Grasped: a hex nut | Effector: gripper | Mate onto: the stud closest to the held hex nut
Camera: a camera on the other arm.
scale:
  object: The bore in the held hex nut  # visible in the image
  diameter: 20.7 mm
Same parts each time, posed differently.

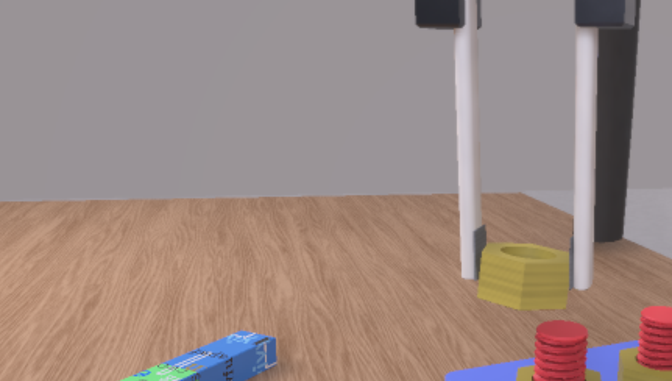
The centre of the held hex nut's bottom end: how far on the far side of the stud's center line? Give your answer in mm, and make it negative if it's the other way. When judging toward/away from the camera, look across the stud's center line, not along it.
5.1
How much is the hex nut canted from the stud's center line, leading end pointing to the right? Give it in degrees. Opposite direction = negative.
-4.0
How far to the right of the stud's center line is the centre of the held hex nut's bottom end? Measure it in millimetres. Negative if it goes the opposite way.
-15.0
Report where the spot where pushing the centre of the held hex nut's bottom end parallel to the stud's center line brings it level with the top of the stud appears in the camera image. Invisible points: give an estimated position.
[522, 321]
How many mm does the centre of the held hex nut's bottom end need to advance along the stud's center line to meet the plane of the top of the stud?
9.7 mm

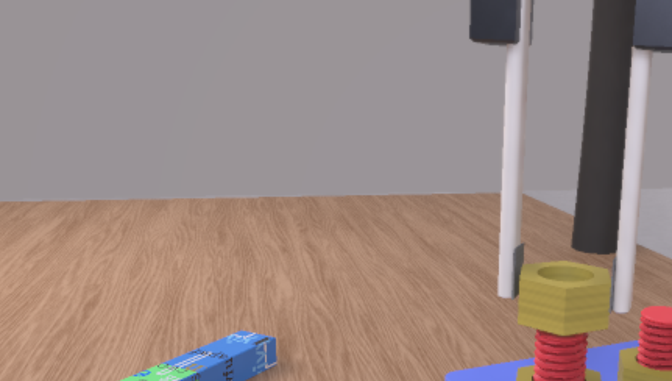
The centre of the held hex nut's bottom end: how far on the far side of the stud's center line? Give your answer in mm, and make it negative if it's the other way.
0.0
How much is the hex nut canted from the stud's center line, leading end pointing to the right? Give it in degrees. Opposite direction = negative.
0.0
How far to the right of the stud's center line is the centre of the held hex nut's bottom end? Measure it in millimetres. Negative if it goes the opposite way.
0.0
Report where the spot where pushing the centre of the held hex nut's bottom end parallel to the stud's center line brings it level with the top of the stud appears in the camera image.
[562, 328]
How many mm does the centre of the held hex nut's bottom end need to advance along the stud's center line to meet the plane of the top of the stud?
4.0 mm
